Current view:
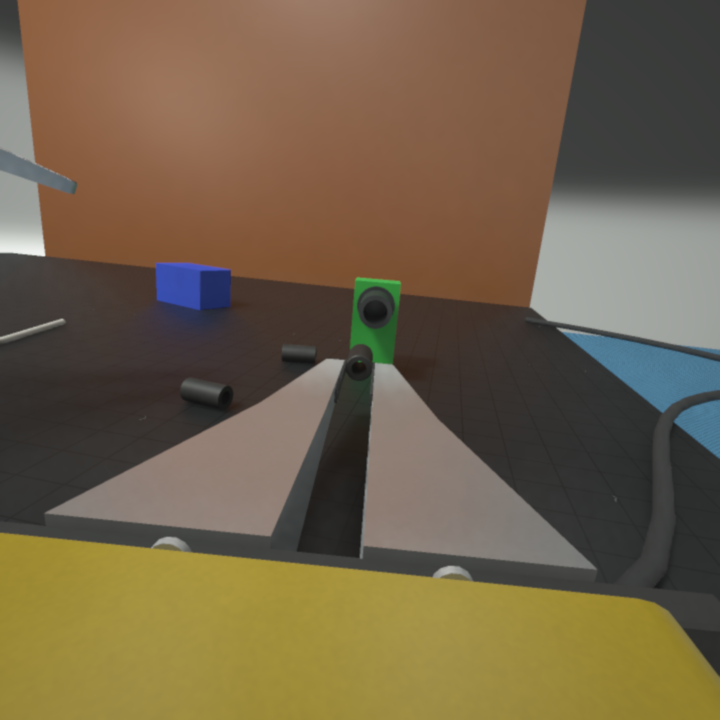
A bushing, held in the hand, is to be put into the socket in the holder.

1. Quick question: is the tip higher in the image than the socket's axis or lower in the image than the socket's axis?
lower

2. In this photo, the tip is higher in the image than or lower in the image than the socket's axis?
lower

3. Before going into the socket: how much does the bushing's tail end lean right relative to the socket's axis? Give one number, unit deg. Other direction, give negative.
0

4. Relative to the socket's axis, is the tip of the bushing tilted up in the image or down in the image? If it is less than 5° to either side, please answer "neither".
neither
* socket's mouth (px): (375, 312)
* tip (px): (360, 355)
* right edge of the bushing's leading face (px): (372, 355)
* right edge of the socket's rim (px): (387, 312)
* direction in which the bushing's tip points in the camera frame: [0.04, -0.27, 0.96]

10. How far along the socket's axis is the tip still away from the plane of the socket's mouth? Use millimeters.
Unclear from nearly end-on: probably 24 to 48 mm. A look from the side would help.
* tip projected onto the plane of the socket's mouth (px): (364, 336)
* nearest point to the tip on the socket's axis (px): (374, 326)
